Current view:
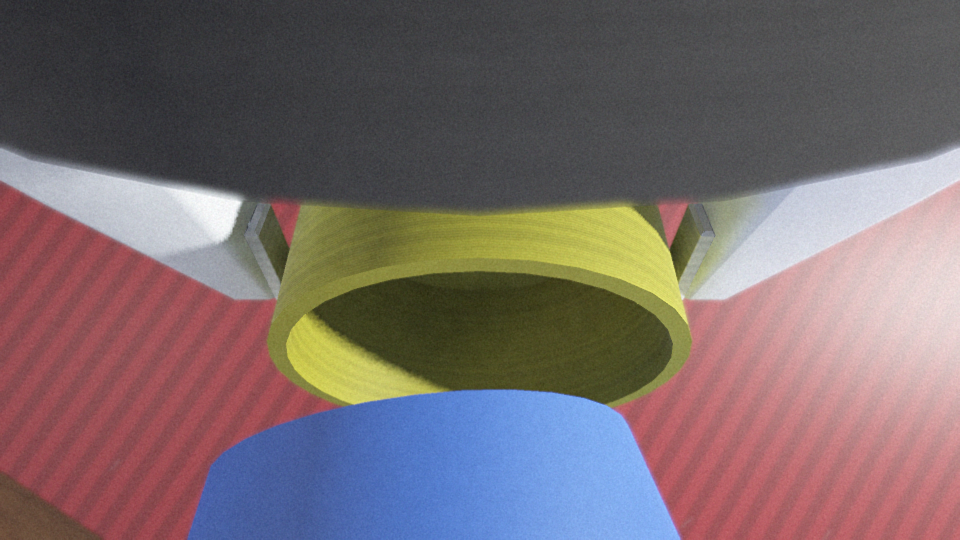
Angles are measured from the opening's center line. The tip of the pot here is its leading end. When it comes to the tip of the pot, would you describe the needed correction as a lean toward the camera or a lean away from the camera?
Toward
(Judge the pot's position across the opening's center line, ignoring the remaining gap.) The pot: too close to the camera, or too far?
Too close
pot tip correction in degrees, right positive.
7
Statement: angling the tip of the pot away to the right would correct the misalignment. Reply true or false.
true
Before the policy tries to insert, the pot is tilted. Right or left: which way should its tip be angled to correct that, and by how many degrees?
Right, 7 degrees
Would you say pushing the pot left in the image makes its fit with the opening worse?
Yes
